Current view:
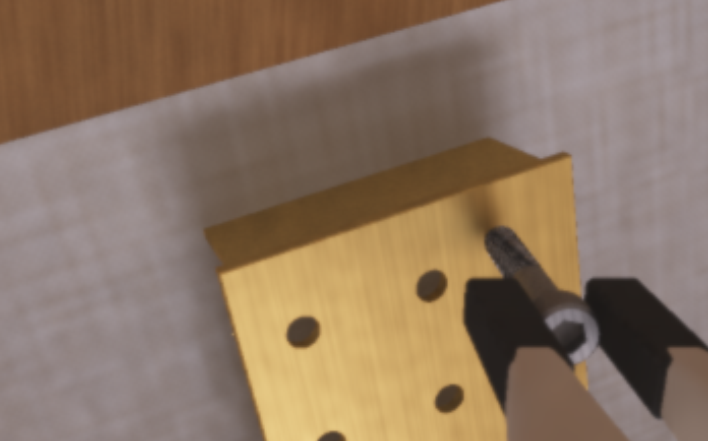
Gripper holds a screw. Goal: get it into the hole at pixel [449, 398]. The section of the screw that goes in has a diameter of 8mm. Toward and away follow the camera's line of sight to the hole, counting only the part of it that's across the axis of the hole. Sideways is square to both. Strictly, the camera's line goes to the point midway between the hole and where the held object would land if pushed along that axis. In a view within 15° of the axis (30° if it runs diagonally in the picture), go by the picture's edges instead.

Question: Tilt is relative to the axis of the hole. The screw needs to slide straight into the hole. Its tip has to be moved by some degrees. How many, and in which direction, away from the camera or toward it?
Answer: 16 degrees, toward the camera.
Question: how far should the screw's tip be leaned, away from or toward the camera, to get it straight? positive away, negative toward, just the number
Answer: -16°
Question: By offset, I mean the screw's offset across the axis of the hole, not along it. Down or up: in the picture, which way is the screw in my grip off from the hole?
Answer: up
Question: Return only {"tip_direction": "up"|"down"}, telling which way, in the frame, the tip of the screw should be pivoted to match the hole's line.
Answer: {"tip_direction": "down"}
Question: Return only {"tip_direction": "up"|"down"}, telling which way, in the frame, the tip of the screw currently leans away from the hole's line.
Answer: {"tip_direction": "up"}
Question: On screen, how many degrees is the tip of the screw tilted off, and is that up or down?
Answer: 11°, up
